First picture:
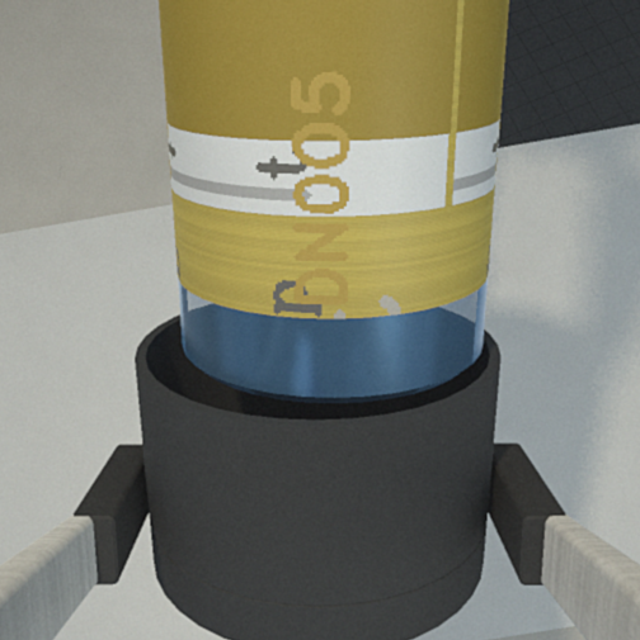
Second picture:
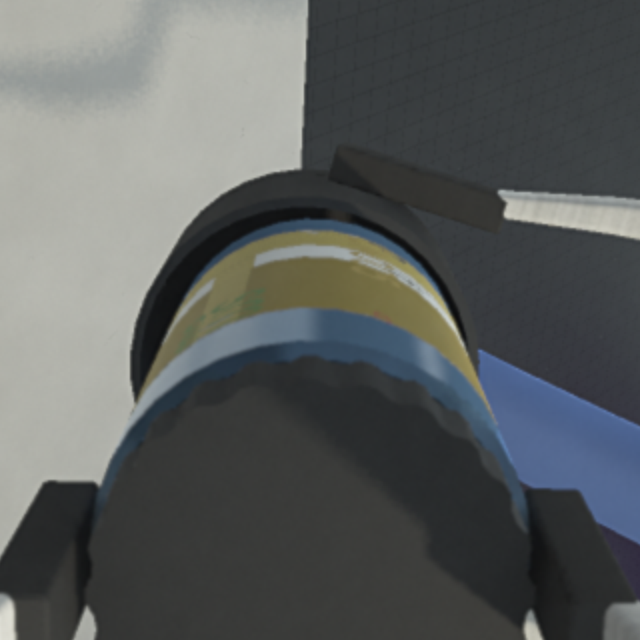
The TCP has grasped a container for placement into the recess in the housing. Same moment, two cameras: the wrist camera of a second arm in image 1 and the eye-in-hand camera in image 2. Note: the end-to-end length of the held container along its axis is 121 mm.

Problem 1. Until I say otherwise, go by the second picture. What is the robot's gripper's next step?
It's lined up and straight, so push it straight in.
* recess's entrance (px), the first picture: (316, 345)
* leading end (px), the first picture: (331, 345)
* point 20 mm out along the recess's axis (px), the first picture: (316, 250)
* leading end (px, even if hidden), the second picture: (313, 359)
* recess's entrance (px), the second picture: (304, 371)
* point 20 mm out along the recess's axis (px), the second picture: (303, 397)
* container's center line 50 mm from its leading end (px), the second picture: (312, 430)
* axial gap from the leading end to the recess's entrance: 0.5 mm
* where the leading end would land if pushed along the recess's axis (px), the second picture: (313, 359)
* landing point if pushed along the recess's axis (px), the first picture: (331, 347)
